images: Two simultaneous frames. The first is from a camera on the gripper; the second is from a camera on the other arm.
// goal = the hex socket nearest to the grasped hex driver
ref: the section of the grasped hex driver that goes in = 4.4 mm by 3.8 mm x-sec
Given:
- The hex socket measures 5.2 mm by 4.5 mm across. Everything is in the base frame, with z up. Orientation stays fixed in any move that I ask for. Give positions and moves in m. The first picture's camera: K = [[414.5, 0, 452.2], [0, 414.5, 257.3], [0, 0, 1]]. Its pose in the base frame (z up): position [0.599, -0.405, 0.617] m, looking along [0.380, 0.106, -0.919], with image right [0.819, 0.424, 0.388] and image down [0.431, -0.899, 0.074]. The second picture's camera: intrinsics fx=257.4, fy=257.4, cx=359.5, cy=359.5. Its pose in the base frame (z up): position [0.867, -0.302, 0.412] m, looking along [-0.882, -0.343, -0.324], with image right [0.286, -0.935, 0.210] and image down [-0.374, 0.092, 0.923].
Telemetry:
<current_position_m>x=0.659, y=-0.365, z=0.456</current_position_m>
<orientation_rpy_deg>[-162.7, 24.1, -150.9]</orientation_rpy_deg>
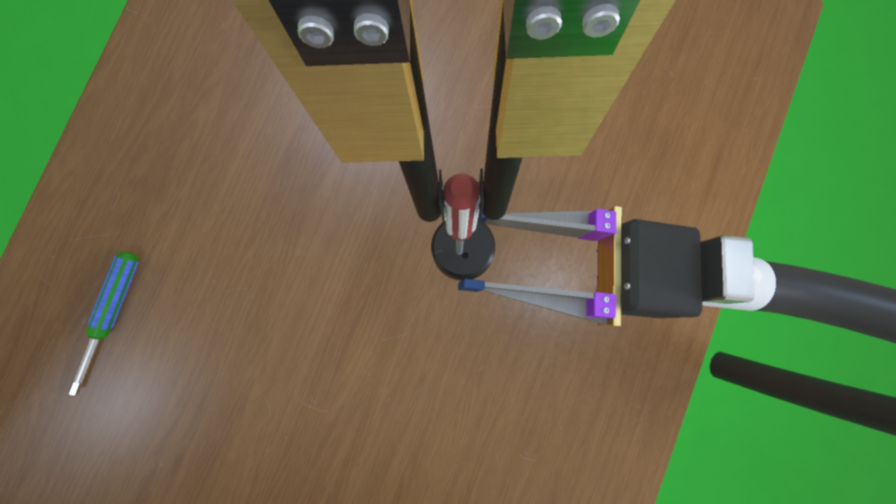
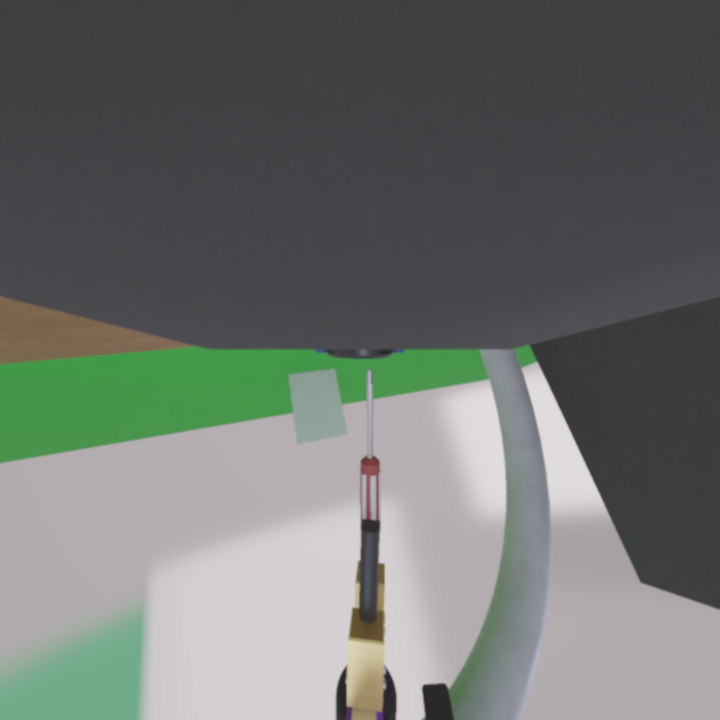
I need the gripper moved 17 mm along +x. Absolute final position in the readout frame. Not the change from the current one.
x=0.676, y=-0.365, z=0.456
